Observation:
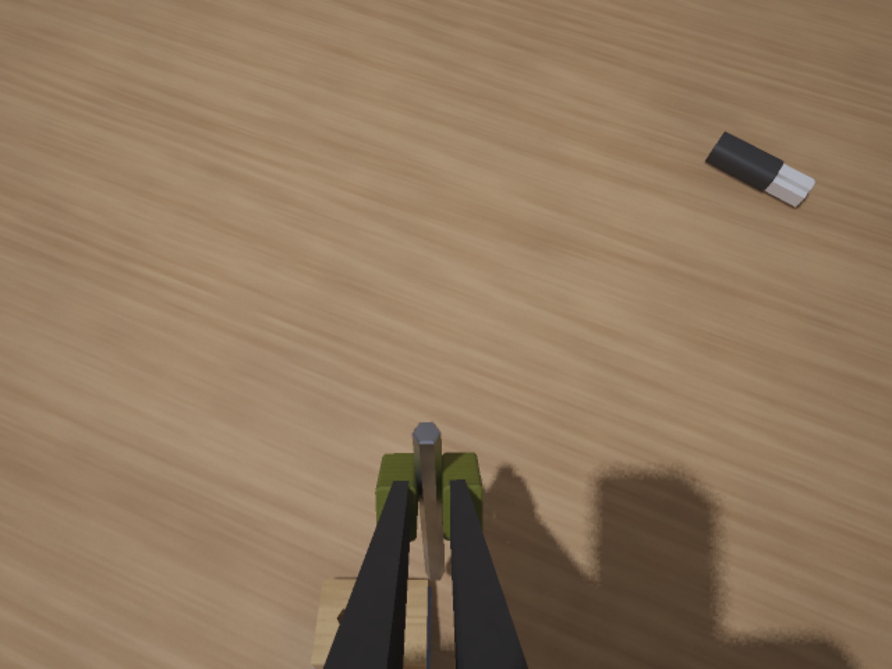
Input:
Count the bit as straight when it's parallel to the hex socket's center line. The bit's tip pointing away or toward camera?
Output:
toward
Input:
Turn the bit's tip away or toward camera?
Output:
away
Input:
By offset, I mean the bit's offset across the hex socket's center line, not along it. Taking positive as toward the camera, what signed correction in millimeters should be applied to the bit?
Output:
+1.1 mm
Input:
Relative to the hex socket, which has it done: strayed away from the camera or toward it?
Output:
away
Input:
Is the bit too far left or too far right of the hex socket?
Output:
right
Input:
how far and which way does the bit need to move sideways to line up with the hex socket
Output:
29.6 mm left
